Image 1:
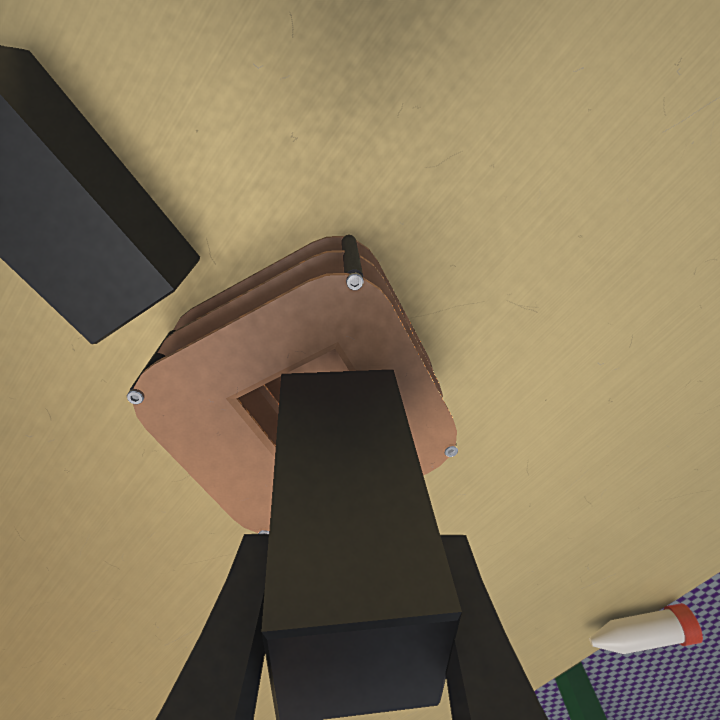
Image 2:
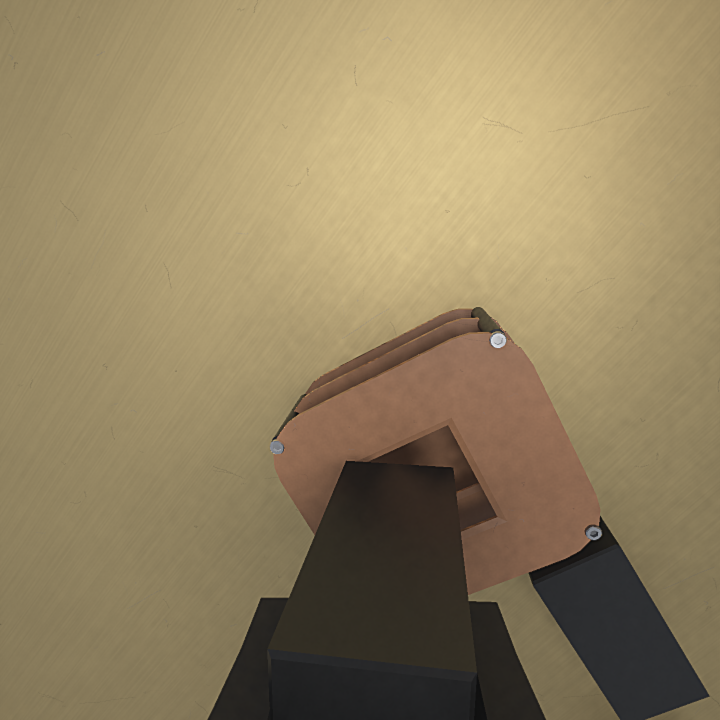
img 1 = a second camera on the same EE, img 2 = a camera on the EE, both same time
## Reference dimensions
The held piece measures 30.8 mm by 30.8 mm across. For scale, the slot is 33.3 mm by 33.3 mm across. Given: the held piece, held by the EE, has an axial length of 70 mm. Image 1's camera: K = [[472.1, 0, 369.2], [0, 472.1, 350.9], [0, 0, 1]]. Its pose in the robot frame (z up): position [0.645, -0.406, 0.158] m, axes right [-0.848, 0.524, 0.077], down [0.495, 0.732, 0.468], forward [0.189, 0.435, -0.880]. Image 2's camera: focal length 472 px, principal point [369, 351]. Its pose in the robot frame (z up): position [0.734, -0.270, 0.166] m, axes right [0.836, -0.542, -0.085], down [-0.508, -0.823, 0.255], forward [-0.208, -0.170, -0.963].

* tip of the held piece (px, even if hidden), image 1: [338, 413]
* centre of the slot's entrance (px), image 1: [314, 416]
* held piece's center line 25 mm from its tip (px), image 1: [344, 477]
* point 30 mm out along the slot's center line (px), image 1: [310, 488]
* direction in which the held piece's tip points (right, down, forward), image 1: [-0.11, -0.53, 0.84]
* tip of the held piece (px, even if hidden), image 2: [397, 511]
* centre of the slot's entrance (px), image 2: [422, 495]
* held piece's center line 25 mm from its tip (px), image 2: [391, 565]
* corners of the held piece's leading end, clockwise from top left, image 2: [349, 462], [450, 468], [446, 560], [348, 552]
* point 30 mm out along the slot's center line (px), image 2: [425, 565]
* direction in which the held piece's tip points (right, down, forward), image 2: [0.12, -0.19, 0.97]
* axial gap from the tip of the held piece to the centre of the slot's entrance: 4 mm
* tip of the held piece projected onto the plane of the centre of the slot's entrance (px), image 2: [398, 505]
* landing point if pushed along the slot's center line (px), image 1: [338, 406]

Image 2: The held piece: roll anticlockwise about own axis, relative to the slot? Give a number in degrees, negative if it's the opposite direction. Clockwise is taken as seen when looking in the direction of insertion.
-29

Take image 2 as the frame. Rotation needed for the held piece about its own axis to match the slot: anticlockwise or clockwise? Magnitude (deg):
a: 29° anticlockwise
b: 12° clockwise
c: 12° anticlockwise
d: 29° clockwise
a

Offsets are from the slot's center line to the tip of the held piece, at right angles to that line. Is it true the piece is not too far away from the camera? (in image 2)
No

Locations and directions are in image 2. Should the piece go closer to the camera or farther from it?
Closer

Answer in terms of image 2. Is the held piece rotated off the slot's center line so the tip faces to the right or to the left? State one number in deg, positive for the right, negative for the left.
2

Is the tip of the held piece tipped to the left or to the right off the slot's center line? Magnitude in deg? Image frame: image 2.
2° right

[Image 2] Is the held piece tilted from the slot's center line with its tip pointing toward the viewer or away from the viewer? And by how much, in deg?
4° away

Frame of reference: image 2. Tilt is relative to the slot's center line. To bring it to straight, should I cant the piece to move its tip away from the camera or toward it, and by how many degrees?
Tip toward the camera, 4°

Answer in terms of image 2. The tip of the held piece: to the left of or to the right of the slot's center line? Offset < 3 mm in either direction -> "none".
left

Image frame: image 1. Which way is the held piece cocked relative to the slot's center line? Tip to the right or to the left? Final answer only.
left

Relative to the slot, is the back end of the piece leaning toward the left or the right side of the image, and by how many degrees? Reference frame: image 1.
Toward the right side, 2 degrees
